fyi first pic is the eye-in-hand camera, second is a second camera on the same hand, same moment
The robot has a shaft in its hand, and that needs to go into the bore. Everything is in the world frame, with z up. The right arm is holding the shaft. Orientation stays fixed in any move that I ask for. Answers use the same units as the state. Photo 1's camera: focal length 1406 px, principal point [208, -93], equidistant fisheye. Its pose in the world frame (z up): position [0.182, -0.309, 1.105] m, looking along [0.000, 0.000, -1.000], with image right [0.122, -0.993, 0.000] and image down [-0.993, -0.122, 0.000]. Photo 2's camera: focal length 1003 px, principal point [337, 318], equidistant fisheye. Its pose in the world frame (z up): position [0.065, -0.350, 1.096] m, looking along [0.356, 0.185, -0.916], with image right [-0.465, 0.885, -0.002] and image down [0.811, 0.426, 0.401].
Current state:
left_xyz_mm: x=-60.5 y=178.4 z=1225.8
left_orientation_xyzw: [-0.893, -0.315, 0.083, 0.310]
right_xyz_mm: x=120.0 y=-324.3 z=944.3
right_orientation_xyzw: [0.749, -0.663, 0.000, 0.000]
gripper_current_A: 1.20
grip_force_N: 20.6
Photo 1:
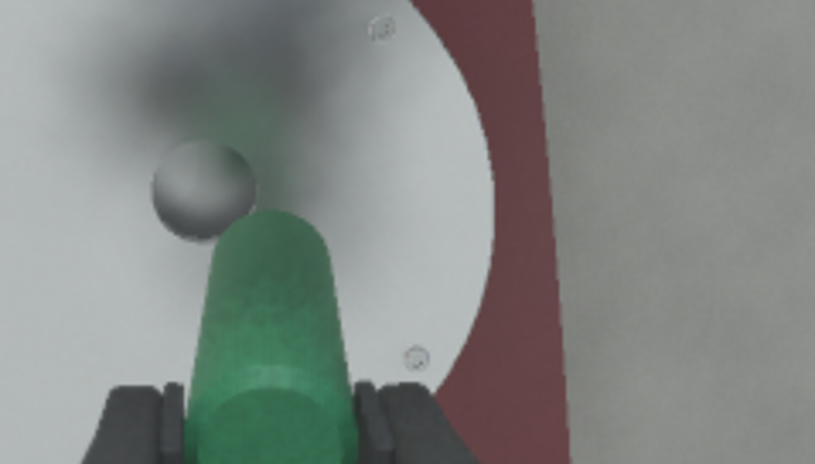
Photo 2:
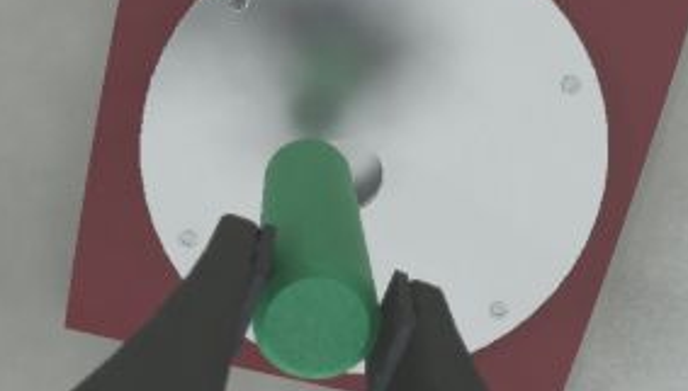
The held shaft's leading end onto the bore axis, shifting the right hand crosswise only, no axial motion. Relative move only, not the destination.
x=4.0 y=11.9 z=0.0

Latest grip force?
20.6 N

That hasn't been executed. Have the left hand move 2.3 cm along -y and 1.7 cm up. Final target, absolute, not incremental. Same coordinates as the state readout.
x=-60.5 y=155.4 z=1242.8
